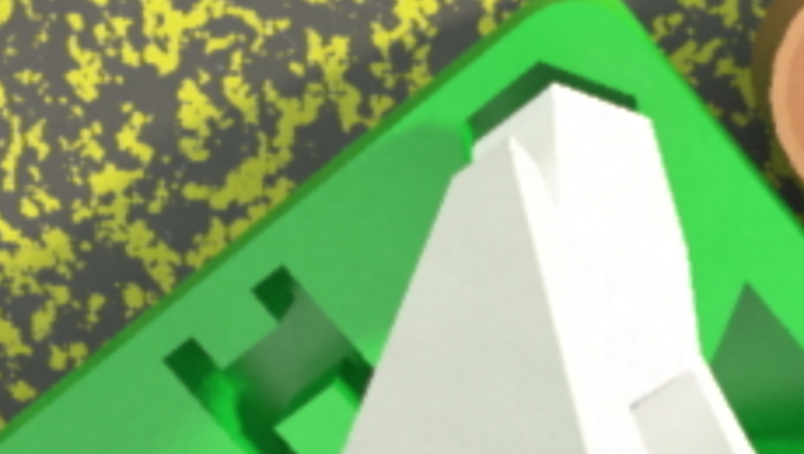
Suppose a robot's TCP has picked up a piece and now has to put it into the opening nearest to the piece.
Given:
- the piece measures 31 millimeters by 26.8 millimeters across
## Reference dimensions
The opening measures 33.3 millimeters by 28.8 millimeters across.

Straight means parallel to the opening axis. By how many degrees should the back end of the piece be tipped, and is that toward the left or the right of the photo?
2°, toward the left.
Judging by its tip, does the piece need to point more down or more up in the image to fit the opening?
down
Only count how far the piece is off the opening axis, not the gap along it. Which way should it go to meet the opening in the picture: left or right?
Left
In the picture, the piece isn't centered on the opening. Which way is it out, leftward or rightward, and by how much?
Rightward, 2.1 mm
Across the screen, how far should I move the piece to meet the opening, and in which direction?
2.1 mm to the left
